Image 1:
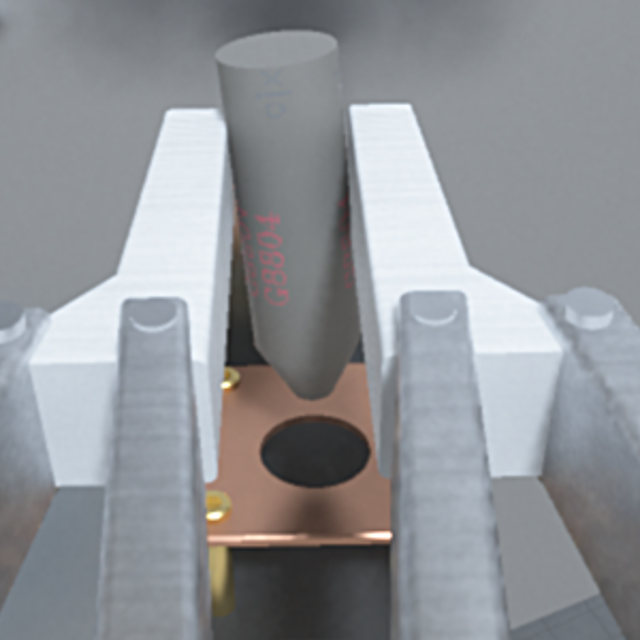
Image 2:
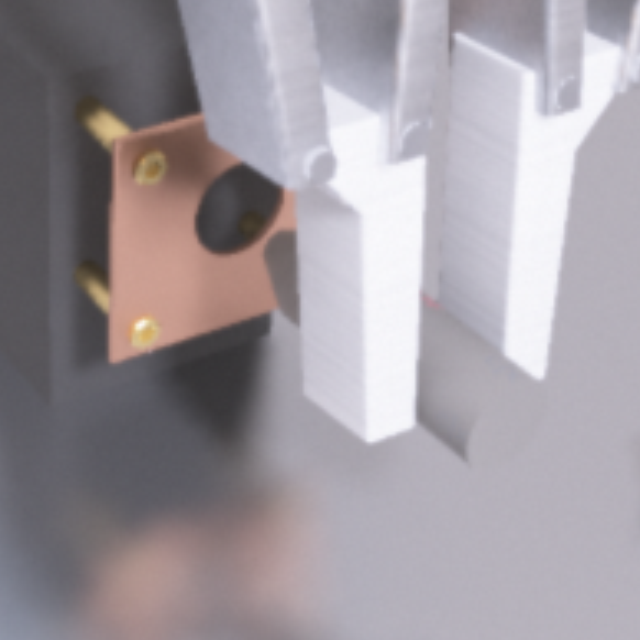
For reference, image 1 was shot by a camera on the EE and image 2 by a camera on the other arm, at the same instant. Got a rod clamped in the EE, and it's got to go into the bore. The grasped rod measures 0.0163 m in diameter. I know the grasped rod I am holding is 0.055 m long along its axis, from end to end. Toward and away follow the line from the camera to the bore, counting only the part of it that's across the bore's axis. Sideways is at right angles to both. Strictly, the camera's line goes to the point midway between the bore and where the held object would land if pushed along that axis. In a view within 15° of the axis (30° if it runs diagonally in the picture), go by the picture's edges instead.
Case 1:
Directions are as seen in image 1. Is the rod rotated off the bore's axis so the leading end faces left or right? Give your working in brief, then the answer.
Leading end at (313, 387)
50 mm back along its center line: (280, 84)
If it were straight, that would be at (308, 83)
The difference has a component of 28.8 px left
At about 7.4 px/mm, that's 28.8 / 7.4 = 3.9 mm
Its back end leans asin(3.9 / 50) = 4° that way, so its leading end points right
Final answer: right
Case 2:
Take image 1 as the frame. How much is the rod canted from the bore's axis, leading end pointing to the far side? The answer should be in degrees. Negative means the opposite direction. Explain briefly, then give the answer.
If it were straight, the rod would be seen about 54° from end-on
It's seen about 54° from end-on
Its back end leans 54 - 54 = 0°
Final answer: 0
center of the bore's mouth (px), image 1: (314, 449)
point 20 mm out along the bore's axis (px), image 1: (313, 345)
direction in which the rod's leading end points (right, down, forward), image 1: [0.11, 0.90, 0.42]
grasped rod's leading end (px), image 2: (278, 246)
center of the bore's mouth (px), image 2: (240, 208)
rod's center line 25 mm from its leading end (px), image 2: (377, 323)
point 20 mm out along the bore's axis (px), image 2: (307, 269)
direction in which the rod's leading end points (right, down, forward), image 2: [-0.62, -0.58, 0.53]
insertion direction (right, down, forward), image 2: [-0.56, -0.61, 0.56]
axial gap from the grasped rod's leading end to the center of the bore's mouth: 11.7 mm
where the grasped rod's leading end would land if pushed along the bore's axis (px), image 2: (239, 211)
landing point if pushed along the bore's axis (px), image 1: (314, 447)
